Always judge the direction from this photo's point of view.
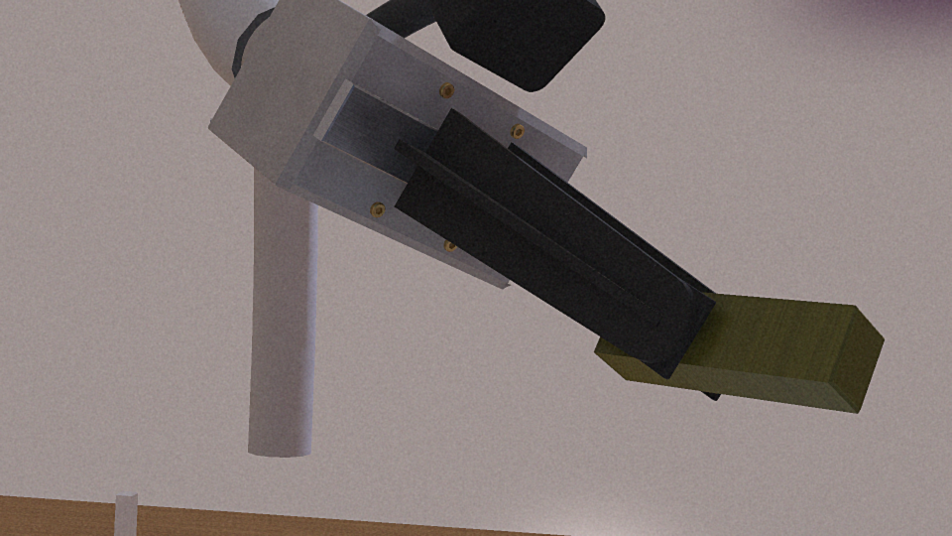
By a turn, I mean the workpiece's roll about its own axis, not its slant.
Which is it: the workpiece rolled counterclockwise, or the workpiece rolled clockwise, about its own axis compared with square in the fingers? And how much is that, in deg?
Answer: clockwise, 12 degrees
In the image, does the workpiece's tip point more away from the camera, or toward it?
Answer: toward
